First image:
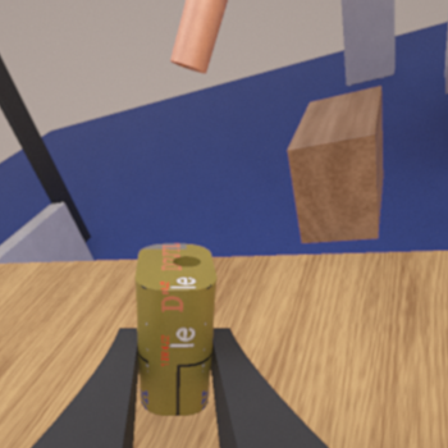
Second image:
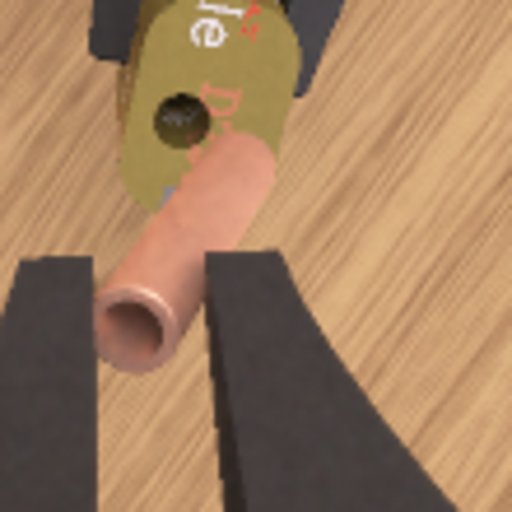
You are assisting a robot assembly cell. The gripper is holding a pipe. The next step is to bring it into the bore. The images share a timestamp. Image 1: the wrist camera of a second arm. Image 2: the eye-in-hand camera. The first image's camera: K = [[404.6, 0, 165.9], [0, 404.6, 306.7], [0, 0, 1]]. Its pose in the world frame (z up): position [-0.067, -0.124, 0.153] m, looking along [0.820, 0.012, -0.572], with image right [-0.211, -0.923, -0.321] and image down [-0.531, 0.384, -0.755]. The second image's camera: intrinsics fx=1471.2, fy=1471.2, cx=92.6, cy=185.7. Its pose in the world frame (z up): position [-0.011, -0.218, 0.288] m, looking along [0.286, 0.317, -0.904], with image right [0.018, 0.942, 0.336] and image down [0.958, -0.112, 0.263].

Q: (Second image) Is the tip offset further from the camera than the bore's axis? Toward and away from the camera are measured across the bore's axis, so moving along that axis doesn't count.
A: no
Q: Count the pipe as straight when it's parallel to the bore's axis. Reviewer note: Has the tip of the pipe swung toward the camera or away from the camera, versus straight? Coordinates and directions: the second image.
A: The tip has swung 4.0° away from the camera.
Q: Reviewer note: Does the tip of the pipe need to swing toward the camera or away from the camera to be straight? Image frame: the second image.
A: The tip needs to swing 4.0° toward the camera.
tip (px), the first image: (188, 67)
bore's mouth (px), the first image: (186, 261)
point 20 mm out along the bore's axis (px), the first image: (188, 196)
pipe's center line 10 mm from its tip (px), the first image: (202, 15)
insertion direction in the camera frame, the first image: [0.00, 0.87, 0.49]
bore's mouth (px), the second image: (182, 121)
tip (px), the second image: (239, 166)
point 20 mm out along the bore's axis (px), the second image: (189, 166)
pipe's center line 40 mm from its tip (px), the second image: (147, 306)
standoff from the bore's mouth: 51.6 mm
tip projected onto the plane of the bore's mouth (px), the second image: (208, 50)
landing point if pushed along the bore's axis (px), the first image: (183, 277)
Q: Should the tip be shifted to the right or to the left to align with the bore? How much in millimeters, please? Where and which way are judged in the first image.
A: right, 0.8 mm
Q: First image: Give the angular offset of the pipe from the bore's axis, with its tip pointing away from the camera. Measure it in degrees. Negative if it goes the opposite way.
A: -4.1
